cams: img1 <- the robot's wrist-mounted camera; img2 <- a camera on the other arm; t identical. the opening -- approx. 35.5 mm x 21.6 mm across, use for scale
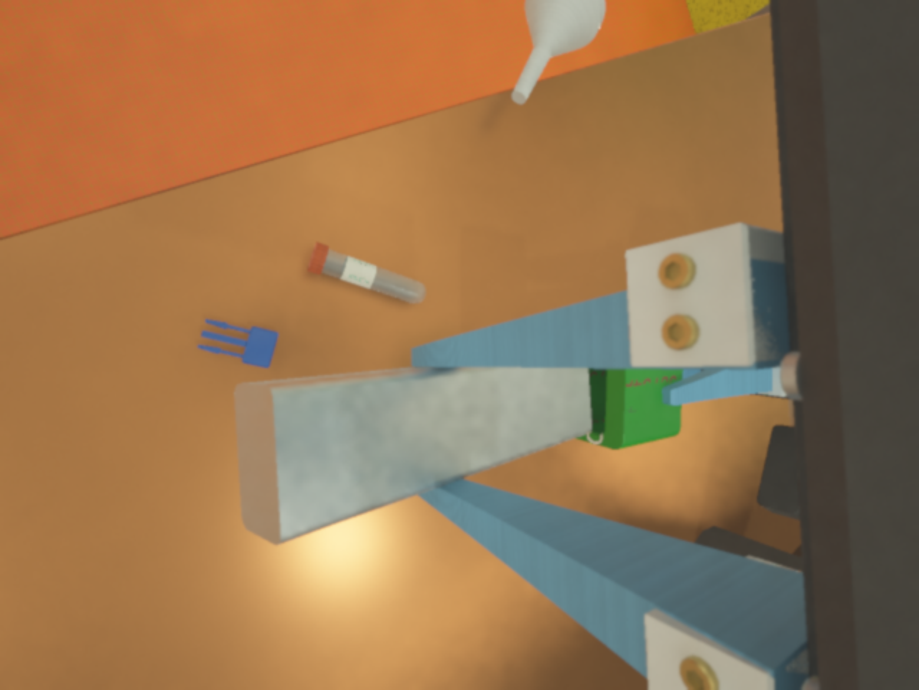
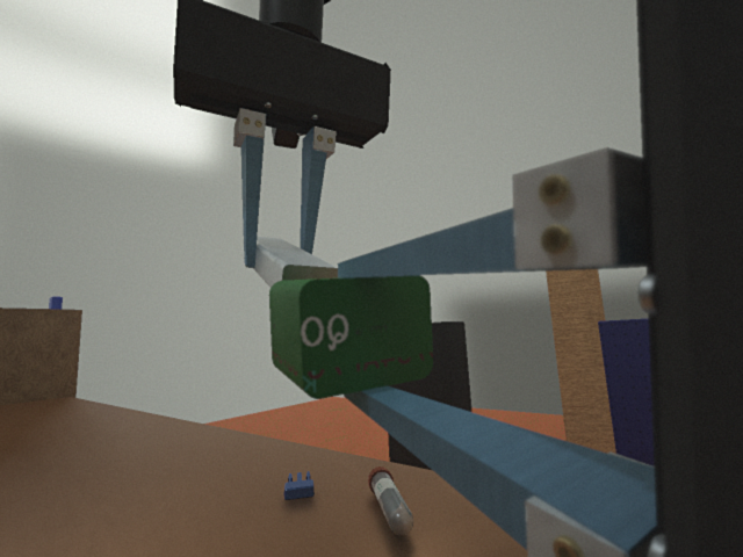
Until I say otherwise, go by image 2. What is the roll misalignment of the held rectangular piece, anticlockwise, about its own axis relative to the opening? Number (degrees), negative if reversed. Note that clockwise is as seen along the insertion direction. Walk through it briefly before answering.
Across its tip, its midline runs from (309, 301) to (314, 266)
Matched to the opening, that would run from (311, 301) to (312, 266)
So it's rolled about 6° anticlockwise
Answer: 6
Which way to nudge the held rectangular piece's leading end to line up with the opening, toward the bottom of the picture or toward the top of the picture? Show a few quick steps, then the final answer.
Tip at (311, 284), opening at (320, 326)
Gap along the axis ≈ 35.4 mm
Pushed straight in, it lands at (334, 284)
Its miss has a component of 43.8 px toward the top of the picture
Scale that way ≈ 2.1 px/mm
Offset = 43.8 / 2.1 = 20.9 mm
Answer: down
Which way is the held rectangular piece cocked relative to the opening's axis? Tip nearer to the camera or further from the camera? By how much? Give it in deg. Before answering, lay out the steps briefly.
Tip at (311, 284)
50 mm back along its center line: (288, 267)
If it were straight, that would be at (288, 284)
The difference has a component of 3.3 px nearer to the camera
At about 1.45 px/mm, that's 3.3 / 1.45 = 2.3 mm
Its tail end leans asin(2.3 / 50) = 3° that way, so its tip points further from the camera
Answer: further, 3°
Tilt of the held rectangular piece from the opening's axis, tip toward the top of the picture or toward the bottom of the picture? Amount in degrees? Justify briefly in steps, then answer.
Tip at (311, 284)
50 mm back along its center line: (288, 267)
If it were straight, that would be at (288, 284)
The difference has a component of 16.4 px toward the top of the picture
At about 1.46 px/mm, that's 16.4 / 1.46 = 11.2 mm
Its tail end leans asin(11.2 / 50) = 13° that way, so its tip points toward the bottom of the picture
Answer: down, 13°
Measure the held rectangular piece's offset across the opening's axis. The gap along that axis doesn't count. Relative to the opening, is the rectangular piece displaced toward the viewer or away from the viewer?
Away from the viewer
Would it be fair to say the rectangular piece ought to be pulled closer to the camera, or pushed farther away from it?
pulled
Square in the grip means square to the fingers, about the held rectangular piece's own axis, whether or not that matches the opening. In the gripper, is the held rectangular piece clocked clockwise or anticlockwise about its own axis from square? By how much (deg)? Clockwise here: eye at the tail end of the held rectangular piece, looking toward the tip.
0°
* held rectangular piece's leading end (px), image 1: (567, 392)
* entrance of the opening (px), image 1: (587, 397)
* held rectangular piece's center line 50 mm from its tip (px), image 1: (495, 408)
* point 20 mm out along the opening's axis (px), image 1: (559, 400)
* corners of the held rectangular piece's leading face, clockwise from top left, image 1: (545, 354), (587, 352), (592, 434), (549, 430)
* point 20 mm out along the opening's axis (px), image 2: (308, 322)
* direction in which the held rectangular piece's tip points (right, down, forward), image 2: [0.45, 0.22, -0.87]
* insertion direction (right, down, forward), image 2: [0.45, -0.01, -0.89]
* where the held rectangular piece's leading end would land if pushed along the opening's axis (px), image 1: (620, 386)
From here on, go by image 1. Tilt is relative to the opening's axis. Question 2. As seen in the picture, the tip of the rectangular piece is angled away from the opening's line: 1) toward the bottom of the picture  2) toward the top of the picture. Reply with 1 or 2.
2
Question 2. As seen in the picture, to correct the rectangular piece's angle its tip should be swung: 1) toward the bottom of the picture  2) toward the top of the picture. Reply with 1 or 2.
1
